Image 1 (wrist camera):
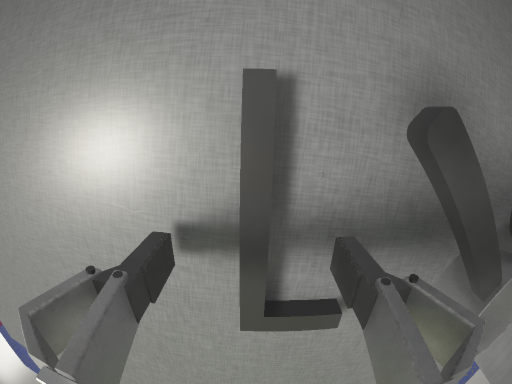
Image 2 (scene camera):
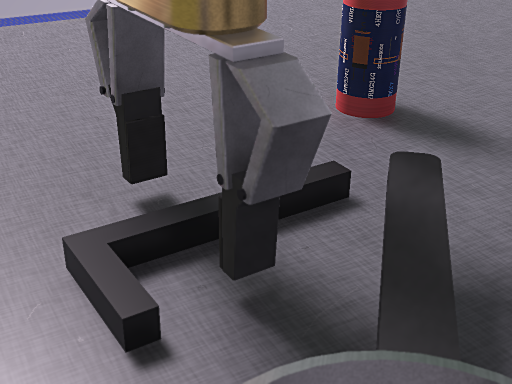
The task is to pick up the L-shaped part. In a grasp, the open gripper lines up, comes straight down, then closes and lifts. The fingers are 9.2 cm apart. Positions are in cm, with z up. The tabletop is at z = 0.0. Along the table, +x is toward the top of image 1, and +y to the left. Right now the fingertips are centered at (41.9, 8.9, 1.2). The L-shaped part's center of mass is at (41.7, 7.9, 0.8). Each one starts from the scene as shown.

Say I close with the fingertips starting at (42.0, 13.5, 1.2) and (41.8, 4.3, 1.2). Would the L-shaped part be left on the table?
No

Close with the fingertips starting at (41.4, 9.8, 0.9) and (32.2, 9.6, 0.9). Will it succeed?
No.

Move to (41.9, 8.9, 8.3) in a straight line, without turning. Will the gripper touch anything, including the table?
No

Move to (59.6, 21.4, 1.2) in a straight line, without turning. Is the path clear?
No

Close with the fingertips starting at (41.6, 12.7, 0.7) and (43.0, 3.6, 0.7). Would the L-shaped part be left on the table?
No

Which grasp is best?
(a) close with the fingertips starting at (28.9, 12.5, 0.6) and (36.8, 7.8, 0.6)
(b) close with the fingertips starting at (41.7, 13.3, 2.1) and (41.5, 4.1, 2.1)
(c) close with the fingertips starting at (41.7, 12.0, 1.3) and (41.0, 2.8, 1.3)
(c)

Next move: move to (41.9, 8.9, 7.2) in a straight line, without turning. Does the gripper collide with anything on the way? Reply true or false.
false

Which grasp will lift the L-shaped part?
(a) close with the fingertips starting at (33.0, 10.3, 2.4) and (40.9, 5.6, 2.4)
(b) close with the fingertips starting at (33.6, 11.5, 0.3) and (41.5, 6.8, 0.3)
(b)

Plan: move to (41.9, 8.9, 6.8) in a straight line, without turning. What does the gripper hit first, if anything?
Nothing

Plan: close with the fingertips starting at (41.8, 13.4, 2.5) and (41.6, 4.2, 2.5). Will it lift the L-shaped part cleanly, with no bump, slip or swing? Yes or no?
No

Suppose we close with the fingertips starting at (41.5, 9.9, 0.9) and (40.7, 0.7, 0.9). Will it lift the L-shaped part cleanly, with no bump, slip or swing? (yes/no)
yes

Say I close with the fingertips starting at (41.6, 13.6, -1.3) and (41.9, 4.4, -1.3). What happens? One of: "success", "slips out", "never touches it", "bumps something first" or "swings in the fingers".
bumps something first
